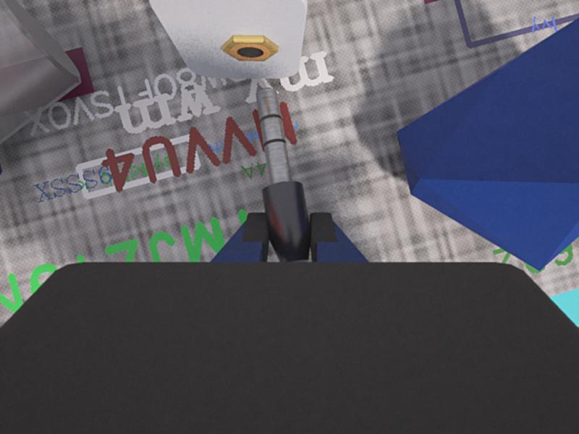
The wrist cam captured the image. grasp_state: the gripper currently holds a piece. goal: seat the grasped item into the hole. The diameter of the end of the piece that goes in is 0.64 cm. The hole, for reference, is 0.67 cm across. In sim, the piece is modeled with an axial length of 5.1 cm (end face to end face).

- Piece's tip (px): [266, 91]
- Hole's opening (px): [250, 52]
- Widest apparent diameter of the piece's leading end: 15 px
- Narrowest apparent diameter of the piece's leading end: 8 px
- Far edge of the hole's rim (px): [250, 57]
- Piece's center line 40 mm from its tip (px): [288, 222]
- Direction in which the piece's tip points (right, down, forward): [-0.16, -0.96, 0.22]
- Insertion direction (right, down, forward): [0.00, -1.00, 0.00]
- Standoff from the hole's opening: 4 mm
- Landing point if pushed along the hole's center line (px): [266, 78]
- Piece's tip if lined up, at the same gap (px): [250, 68]
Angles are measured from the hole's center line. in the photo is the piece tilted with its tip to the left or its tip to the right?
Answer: left
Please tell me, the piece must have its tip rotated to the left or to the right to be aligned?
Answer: To the right.
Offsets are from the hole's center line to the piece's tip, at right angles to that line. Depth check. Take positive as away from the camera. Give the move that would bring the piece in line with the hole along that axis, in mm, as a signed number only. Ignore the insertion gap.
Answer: -18
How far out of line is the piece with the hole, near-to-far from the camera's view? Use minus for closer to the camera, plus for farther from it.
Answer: +18 mm
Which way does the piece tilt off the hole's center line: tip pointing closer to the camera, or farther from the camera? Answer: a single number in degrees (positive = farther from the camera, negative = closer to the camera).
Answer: 13
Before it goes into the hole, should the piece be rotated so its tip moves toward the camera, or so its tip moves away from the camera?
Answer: It should be rotated so its tip moves toward the camera.
